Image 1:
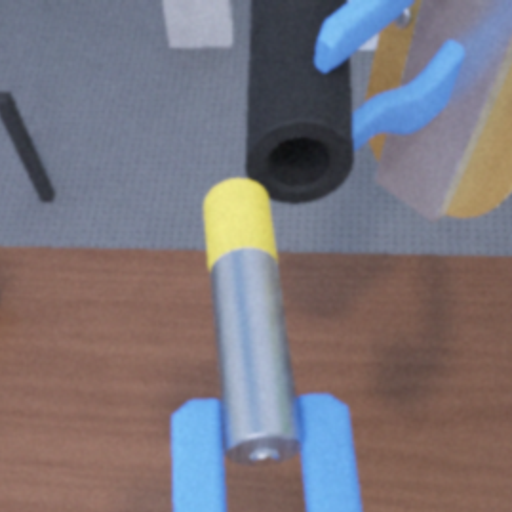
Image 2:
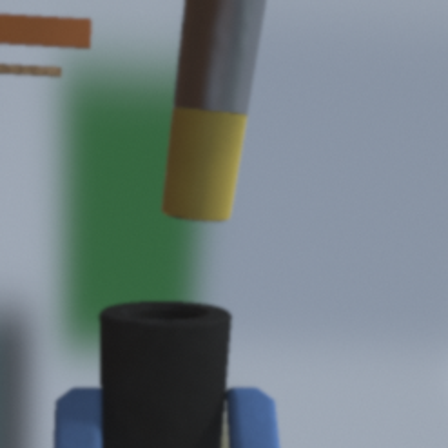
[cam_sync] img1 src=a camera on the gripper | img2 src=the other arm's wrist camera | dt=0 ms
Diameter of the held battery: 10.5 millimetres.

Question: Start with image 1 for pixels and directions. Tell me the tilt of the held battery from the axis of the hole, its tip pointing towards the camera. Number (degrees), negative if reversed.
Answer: -5
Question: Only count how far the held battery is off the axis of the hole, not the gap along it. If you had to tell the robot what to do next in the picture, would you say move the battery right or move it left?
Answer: I'd say move it right.
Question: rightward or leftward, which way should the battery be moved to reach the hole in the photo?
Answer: rightward
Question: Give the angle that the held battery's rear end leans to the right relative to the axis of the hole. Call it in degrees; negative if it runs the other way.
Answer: 7
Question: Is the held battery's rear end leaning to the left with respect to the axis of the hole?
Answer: no
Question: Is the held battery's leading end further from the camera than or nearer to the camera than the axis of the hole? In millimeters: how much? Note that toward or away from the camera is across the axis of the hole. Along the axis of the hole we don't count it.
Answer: nearer, 5 mm
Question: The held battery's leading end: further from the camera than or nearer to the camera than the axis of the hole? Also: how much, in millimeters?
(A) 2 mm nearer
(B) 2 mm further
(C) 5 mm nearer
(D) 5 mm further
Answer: C
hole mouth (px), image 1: (298, 166)
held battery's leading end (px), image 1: (236, 204)
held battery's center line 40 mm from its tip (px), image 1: (261, 425)
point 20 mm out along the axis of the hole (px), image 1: (298, 263)
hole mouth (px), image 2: (165, 311)
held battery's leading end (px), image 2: (195, 216)
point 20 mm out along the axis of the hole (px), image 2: (169, 155)
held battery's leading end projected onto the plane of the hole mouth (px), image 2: (191, 299)
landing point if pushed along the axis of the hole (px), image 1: (238, 144)
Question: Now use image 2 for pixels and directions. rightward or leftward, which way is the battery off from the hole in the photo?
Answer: rightward
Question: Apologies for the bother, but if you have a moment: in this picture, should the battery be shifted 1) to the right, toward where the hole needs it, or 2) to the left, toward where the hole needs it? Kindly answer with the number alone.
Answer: 2
